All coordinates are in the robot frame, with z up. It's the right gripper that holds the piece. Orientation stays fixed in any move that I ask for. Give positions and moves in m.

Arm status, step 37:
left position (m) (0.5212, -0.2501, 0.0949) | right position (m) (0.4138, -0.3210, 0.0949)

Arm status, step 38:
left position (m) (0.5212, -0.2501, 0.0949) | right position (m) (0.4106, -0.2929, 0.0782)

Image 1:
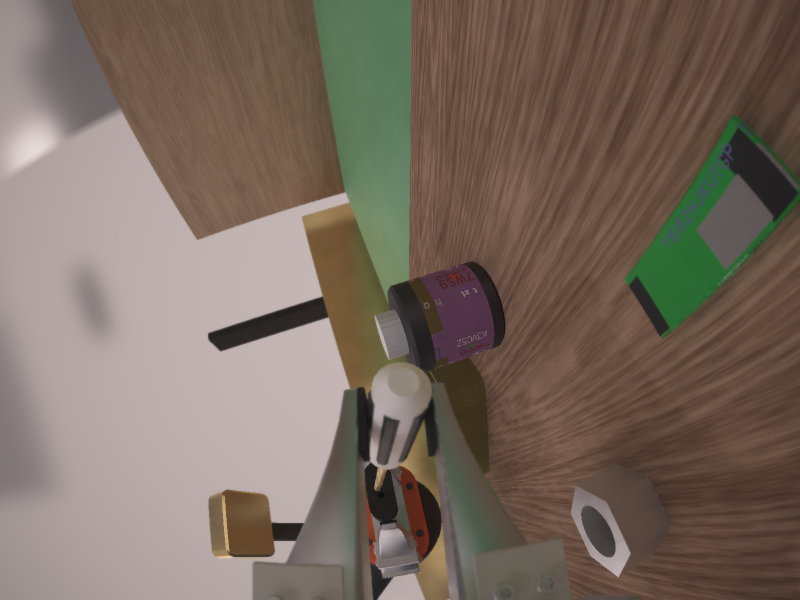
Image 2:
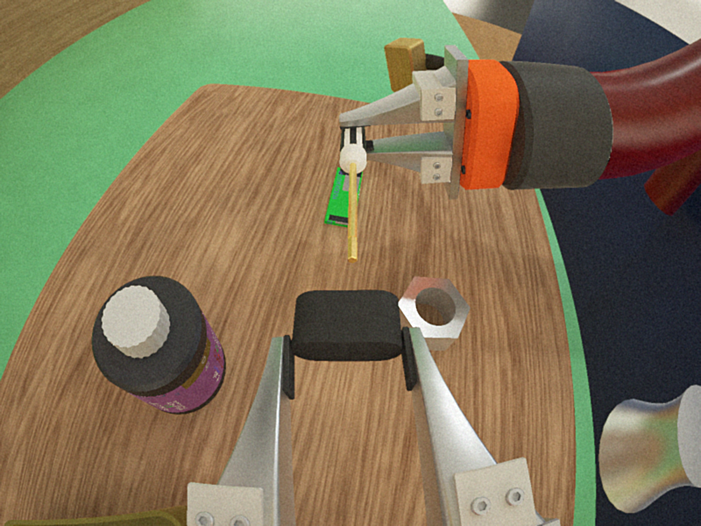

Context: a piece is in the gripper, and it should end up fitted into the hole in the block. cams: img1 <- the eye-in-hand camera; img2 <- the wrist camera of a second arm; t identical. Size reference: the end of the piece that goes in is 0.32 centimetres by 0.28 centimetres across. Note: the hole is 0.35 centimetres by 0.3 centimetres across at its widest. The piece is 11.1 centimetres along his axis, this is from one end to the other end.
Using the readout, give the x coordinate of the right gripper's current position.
0.4106
